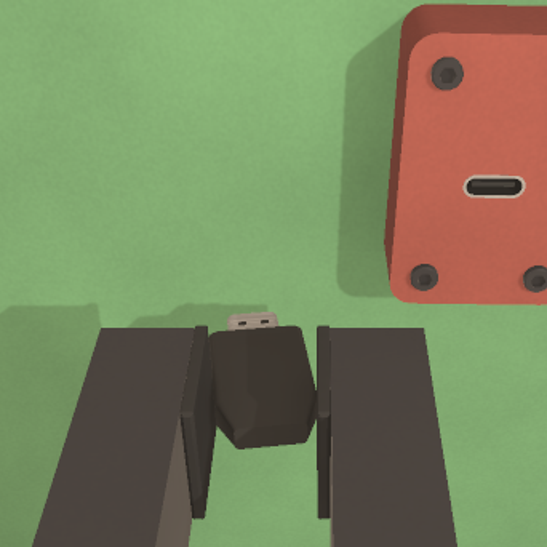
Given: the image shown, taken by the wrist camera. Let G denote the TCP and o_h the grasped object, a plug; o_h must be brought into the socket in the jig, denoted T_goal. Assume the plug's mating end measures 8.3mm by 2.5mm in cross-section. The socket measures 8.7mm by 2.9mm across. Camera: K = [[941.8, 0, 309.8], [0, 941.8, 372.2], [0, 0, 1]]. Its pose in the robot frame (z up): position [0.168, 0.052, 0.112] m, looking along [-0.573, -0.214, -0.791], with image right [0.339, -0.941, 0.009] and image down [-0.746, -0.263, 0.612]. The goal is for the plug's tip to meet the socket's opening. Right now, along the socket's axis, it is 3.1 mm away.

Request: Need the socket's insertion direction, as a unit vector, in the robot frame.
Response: [0.00, 0.00, -1.00]
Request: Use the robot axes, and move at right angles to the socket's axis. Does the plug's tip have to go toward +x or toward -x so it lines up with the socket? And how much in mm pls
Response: 33.8 mm +x
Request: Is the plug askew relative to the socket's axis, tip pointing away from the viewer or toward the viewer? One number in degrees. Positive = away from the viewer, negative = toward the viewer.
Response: 2
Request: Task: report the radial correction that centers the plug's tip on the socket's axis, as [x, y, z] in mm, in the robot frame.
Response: [33.8, -28.2, 0.0]
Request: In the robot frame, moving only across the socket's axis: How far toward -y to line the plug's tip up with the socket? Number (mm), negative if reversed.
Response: 28.2
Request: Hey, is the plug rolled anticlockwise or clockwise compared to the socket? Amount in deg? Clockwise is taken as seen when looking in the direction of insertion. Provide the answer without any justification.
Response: 2° anticlockwise
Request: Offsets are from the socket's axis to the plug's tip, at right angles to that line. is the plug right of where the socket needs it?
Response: no
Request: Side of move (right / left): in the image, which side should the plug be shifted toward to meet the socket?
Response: Right
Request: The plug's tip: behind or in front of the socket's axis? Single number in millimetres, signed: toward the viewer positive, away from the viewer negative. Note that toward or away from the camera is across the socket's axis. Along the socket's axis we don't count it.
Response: -16.9
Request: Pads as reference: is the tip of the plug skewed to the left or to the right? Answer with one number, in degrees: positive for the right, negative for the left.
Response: -8
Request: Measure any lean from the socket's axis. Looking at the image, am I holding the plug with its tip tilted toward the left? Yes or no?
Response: Yes
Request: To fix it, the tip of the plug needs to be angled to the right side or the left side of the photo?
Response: It needs to be angled to the right side.
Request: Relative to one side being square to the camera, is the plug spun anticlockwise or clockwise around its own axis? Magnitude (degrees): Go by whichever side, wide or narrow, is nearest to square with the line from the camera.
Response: 5° clockwise
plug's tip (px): [252, 318]
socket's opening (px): [494, 186]
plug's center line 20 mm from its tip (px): [263, 388]
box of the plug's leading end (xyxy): [227, 310, 276, 326]
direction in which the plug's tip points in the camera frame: [-0.13, -0.56, 0.82]
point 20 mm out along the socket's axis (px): [518, 253]
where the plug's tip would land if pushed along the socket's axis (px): [252, 308]
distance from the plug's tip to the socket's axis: 44.1 mm
